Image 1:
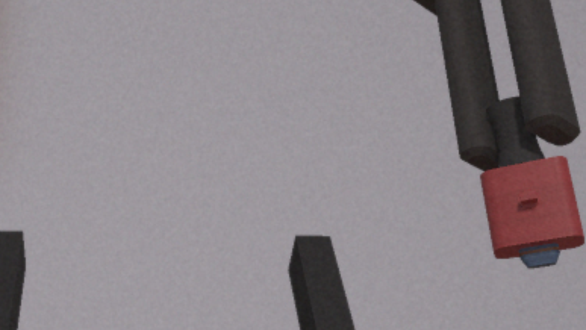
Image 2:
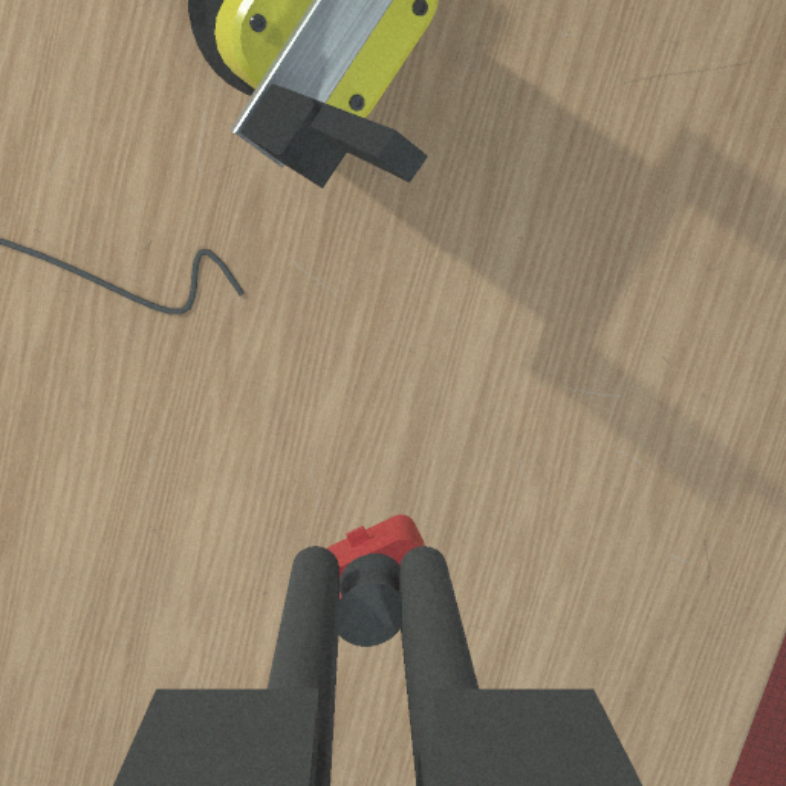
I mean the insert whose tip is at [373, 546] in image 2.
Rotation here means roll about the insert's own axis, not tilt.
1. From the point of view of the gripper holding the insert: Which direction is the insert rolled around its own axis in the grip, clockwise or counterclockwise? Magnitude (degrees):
Counterclockwise, 26°
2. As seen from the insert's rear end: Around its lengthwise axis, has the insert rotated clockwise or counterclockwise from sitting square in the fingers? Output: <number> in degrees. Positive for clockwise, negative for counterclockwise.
-26
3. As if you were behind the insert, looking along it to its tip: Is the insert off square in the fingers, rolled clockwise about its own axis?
No
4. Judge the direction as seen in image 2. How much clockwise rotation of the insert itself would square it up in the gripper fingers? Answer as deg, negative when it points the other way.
26
